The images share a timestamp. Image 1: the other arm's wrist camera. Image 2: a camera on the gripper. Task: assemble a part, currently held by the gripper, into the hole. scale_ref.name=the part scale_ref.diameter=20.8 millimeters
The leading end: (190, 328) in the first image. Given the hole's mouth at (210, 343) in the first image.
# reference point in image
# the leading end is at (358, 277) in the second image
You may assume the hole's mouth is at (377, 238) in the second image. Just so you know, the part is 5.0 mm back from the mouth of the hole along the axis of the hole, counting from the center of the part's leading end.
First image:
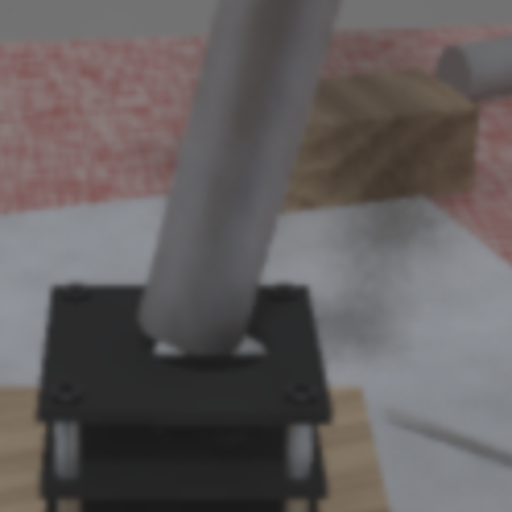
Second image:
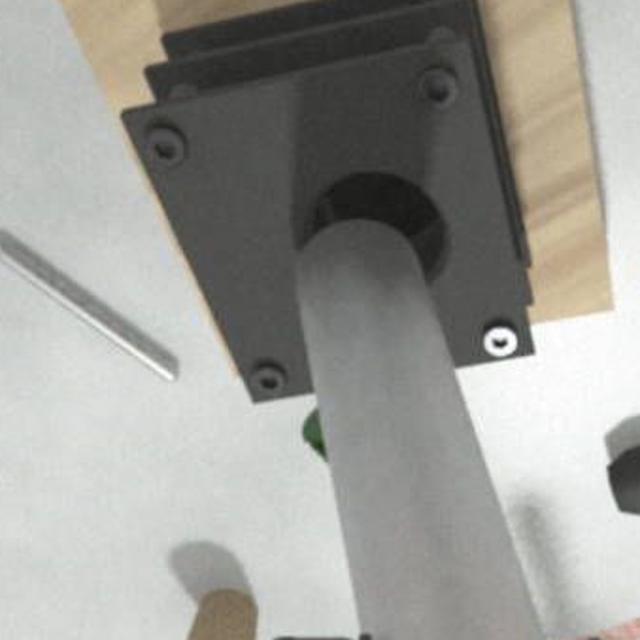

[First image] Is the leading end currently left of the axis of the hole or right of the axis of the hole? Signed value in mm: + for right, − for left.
-3.9
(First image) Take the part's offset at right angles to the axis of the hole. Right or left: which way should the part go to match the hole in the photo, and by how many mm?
Right, 3.9 mm
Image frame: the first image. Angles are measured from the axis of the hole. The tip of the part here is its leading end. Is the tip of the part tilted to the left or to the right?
The tip is tilted to the left.
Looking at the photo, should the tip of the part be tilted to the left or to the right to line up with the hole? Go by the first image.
To the right.
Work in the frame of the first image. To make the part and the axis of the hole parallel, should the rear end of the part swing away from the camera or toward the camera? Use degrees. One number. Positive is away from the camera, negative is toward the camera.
2
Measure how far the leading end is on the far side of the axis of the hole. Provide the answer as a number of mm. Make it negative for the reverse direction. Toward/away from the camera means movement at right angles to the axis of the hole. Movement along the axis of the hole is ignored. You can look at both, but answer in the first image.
-3.7
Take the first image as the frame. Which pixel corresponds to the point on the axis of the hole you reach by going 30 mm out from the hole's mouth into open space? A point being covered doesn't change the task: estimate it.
(213, 199)
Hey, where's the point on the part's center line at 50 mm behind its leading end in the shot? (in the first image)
(256, 84)
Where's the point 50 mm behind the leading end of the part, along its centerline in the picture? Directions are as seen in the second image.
(408, 472)
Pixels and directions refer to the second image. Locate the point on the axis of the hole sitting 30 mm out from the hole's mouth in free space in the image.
(362, 344)
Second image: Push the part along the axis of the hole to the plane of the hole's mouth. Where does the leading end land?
(360, 261)
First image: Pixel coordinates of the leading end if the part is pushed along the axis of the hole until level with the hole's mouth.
(190, 351)
